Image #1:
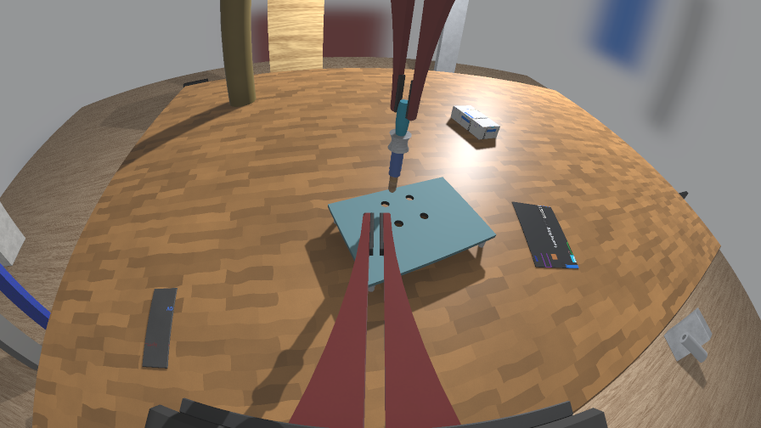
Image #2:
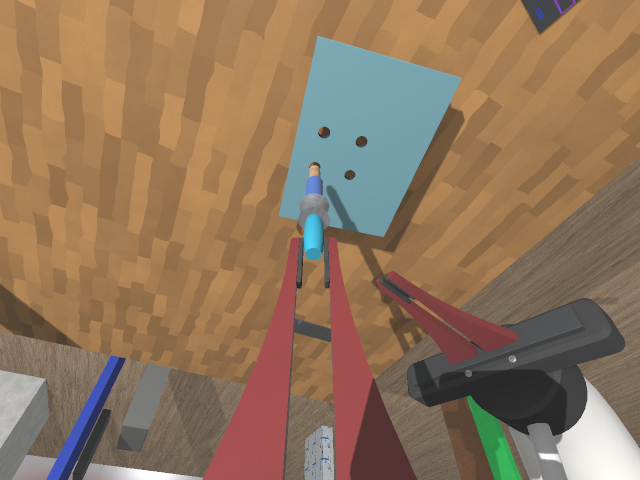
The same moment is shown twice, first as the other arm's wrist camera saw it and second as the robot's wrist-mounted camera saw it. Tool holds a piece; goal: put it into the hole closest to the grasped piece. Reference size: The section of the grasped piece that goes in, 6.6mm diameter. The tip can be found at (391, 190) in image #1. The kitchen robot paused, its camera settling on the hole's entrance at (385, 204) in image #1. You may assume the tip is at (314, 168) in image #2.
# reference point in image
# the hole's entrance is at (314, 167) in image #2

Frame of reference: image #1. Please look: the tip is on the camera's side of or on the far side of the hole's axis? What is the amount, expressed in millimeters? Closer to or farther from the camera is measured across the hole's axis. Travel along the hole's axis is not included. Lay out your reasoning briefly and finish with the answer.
Image #1: tip at (391, 190), hole at (385, 204)
Image #2: tip at (314, 168), hole at (314, 167)
Let g be the gap along the axis, d the offset away from image #1's camera, and s the offset to the right in image #1
s ≈ 3.7 mm
In image #1 it looks 11.3 mm out along the axis: 0.74 g + 0.67 d - 0.01 s = 11.3
In image #2 it looks 0.9 mm out along the axis: 0.47 g - 0.63 d - 0.62 s = 0.9
Solving: g = 11.9 mm, d = 3.8 mm
Answer: 3.8 mm to the far side

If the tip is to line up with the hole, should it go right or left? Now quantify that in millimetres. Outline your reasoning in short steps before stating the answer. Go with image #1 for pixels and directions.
Tip at (391, 190), hole at (385, 204)
Gap along the axis ≈ 11.9 mm
Pushed straight in, it lands at (390, 201)
Its miss has a component of 4.5 px right
Scale that way ≈ 1.2 px/mm
Offset = 4.5 / 1.2 = 3.8 mm
Answer: 3.8 mm left
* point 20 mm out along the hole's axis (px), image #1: (387, 185)
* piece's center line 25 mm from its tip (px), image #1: (395, 165)
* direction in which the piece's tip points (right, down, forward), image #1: [-0.09, 0.71, 0.70]
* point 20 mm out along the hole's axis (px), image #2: (314, 182)
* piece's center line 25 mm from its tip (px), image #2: (314, 190)
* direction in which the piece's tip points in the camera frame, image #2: [0.00, -0.64, 0.77]
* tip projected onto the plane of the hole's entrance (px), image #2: (314, 159)
